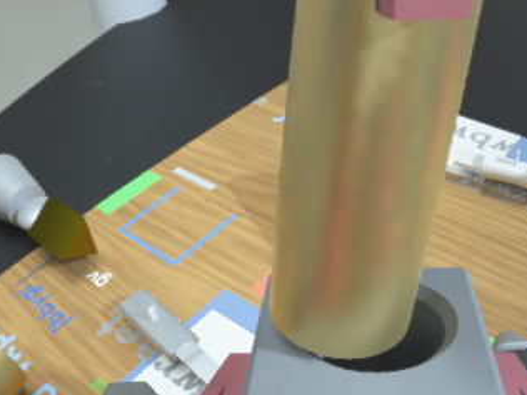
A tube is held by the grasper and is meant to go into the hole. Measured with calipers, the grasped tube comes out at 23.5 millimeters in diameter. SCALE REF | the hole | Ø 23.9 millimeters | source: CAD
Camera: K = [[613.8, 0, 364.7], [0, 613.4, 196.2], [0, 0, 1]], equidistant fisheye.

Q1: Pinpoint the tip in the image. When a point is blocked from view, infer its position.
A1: (339,309)
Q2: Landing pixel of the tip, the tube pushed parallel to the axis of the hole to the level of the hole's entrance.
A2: (340,319)
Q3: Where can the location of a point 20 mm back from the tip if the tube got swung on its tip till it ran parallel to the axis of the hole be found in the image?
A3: (336,200)
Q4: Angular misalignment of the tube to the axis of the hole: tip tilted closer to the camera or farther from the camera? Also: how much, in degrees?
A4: 5° farther
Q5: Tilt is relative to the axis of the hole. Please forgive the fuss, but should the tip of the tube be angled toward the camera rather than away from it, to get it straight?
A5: Yes
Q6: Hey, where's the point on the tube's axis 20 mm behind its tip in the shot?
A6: (356,206)
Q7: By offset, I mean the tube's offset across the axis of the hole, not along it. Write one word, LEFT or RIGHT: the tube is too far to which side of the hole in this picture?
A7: LEFT
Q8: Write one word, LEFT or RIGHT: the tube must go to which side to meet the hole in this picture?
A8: RIGHT
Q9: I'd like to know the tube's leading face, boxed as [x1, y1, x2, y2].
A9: [269, 267, 408, 358]
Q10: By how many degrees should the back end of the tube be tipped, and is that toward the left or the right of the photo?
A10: 8°, toward the left.
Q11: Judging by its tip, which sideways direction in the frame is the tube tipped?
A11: Left
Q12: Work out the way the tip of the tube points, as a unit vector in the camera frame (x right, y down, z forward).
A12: [-0.14, 0.86, 0.48]
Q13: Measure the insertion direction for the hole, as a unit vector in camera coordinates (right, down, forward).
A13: [0.00, 0.91, 0.41]
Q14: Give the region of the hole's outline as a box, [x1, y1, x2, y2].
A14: [304, 281, 446, 364]
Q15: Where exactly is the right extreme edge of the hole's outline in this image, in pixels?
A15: (445,317)
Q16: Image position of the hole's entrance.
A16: (375,319)
